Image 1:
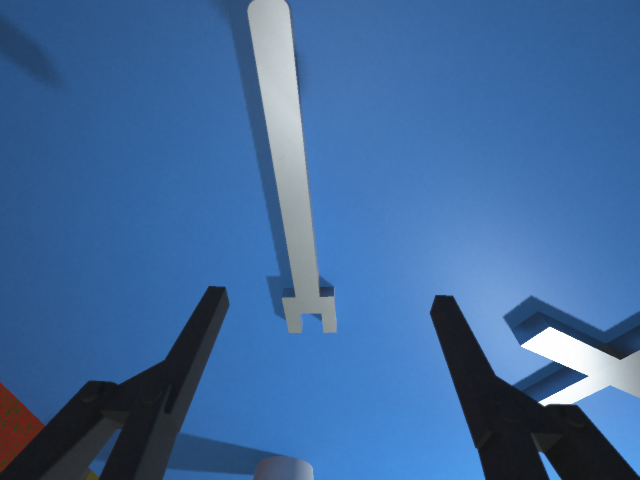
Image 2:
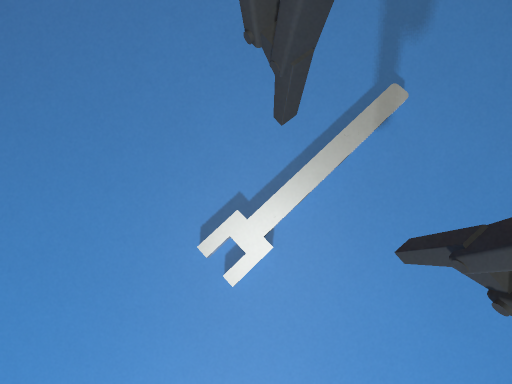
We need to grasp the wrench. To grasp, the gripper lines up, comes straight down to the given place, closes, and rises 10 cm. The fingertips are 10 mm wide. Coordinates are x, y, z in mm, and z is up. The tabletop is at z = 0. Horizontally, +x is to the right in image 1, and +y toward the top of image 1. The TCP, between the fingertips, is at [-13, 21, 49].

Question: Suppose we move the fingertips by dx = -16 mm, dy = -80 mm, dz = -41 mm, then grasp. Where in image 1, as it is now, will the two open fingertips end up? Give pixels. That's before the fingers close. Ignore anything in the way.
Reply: [244, 338] and [361, 344]

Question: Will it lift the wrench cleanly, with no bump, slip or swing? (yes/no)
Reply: no
